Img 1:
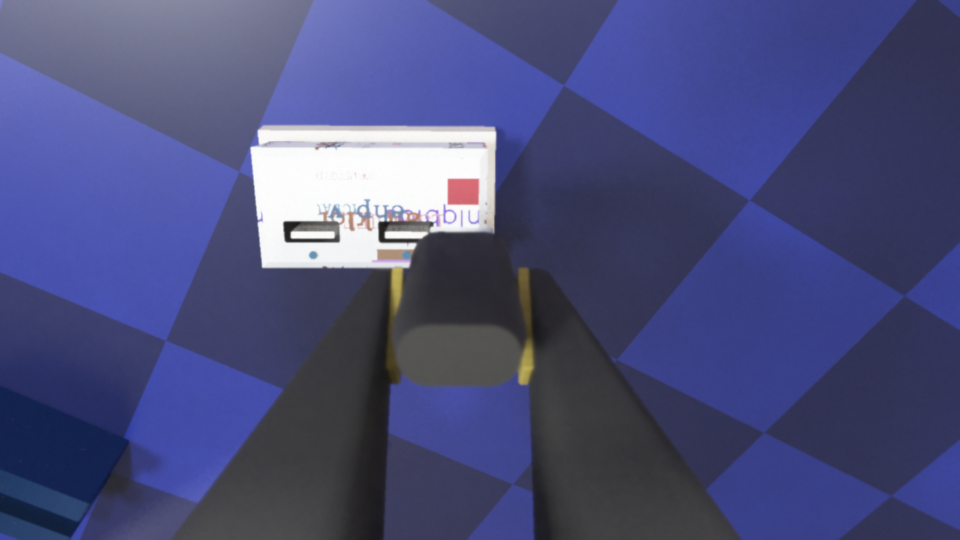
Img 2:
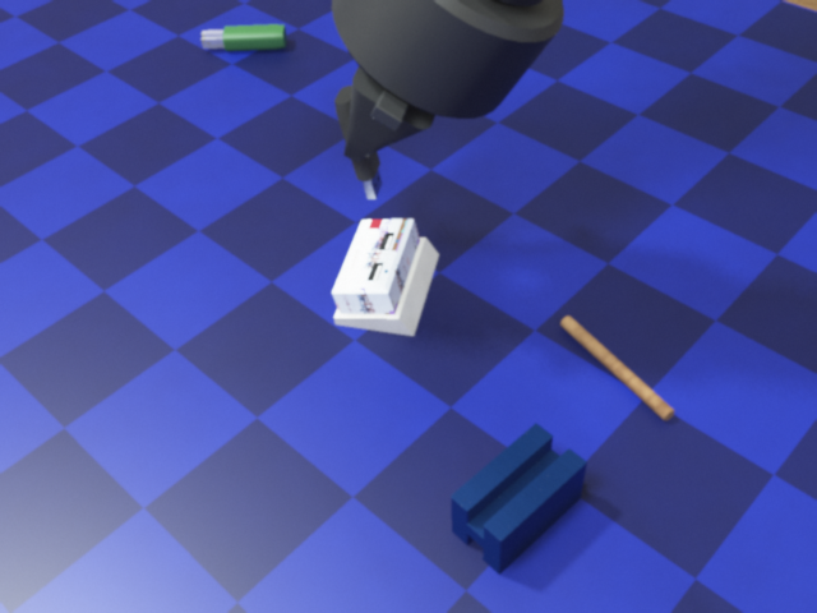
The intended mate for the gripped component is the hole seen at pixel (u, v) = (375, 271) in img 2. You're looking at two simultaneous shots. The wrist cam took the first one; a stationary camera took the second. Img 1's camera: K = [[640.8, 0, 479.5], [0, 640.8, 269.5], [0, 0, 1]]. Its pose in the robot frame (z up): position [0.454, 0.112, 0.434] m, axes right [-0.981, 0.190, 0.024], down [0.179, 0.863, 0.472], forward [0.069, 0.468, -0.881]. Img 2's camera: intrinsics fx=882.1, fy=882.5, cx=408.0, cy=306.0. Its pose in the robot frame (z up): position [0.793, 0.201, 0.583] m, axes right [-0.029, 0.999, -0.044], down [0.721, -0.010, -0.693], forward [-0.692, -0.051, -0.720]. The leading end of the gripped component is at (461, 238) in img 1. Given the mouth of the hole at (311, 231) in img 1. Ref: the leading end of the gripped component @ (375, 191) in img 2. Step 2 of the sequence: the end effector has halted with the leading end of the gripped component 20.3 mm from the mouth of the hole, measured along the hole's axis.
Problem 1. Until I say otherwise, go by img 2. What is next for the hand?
Move the gripped component 11.7 mm left and 32.0 mm to the near side. Then push it straight in.
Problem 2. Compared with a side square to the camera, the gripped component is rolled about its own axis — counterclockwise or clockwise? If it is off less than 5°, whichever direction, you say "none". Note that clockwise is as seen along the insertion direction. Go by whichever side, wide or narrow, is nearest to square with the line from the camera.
clockwise
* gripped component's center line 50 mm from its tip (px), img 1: (459, 345)
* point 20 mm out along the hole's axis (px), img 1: (288, 256)
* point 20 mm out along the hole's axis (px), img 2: (364, 238)
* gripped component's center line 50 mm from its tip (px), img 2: (347, 100)
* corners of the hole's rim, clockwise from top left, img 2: (373, 262), (384, 262), (377, 281), (366, 281)
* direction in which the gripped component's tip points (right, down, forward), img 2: [0.22, 0.70, 0.68]
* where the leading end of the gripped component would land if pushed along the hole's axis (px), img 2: (385, 224)
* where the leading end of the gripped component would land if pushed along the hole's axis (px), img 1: (461, 215)
